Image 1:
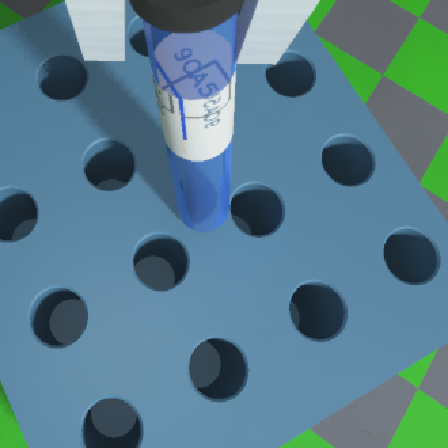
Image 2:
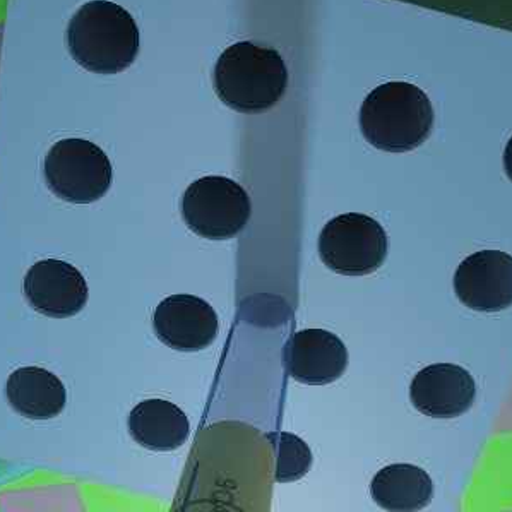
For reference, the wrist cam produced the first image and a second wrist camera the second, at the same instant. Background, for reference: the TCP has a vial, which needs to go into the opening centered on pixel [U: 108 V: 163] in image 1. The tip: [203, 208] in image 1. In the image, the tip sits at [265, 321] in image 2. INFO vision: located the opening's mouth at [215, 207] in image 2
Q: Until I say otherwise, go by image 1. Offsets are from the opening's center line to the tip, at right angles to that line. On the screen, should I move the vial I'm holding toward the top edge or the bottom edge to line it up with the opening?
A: top

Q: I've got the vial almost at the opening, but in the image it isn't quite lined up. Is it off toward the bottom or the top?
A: bottom

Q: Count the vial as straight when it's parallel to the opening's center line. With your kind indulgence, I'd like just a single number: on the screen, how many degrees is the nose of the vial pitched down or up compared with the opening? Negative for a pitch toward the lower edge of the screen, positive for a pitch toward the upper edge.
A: -7°

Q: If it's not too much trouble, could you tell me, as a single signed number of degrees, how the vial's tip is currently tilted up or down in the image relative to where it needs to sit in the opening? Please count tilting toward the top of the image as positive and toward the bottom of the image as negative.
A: -7°
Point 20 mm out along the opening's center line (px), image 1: [106, 143]
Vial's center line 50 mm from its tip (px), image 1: [198, 133]
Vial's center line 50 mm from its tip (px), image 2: [234, 451]
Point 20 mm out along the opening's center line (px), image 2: [201, 254]
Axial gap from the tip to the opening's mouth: 1.3 mm
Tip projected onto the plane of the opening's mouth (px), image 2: [265, 317]
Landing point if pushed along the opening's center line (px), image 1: [202, 209]
